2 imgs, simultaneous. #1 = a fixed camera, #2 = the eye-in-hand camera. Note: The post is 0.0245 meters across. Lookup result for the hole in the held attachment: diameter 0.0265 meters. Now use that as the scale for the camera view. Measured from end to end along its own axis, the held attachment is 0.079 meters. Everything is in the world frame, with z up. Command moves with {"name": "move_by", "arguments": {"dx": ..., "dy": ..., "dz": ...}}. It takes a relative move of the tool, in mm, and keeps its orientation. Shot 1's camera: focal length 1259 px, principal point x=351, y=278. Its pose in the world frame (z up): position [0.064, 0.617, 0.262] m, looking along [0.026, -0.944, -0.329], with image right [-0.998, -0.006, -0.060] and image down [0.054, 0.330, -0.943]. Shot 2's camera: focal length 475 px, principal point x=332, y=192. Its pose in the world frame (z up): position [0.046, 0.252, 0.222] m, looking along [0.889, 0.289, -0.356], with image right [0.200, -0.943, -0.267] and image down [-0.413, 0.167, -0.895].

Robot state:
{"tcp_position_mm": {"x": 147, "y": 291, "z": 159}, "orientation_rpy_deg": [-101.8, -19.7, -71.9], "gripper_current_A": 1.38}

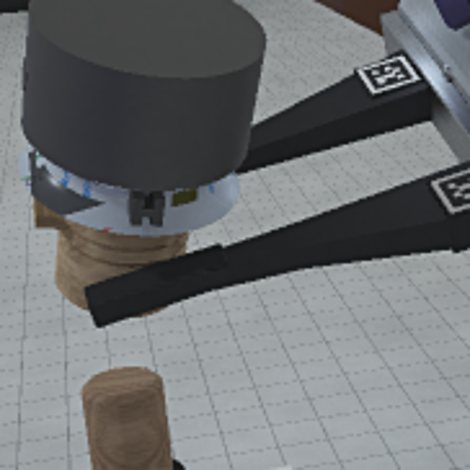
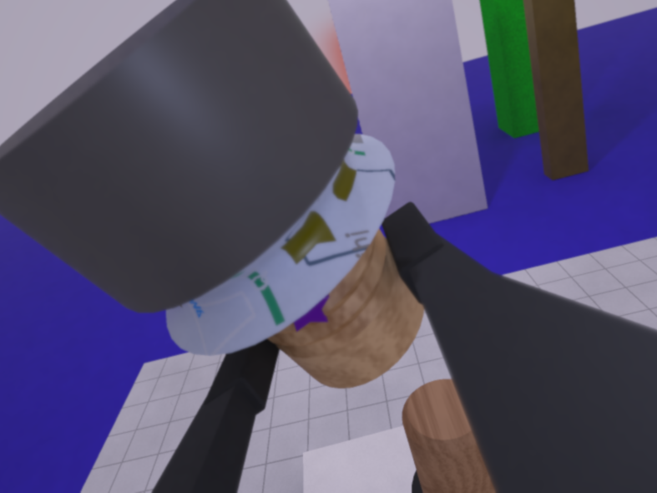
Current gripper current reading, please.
1.38 A

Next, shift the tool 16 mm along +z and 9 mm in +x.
{"name": "move_by", "arguments": {"dx": 9, "dy": 0, "dz": 16}}
